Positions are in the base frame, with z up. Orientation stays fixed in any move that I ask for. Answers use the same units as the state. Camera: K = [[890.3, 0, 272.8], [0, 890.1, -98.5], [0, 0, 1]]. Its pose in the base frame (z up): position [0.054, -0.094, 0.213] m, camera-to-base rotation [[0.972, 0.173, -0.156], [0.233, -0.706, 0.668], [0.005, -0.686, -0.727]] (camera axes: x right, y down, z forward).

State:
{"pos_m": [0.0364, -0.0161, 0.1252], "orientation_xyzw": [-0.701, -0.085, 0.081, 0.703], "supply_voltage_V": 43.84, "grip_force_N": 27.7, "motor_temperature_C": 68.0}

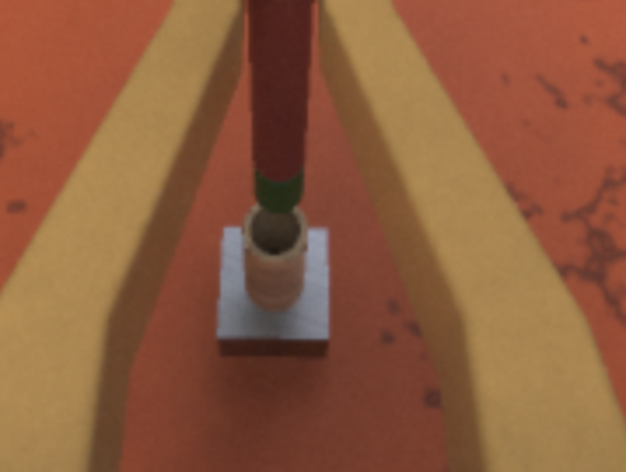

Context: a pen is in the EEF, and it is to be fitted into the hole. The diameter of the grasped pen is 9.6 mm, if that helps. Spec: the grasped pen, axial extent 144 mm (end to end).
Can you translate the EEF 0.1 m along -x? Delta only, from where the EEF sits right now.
[-0.1000, 0.0000, 0.0000]

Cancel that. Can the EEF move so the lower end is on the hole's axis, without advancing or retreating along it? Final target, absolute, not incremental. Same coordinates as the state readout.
[0.0366, -0.0194, 0.1252]
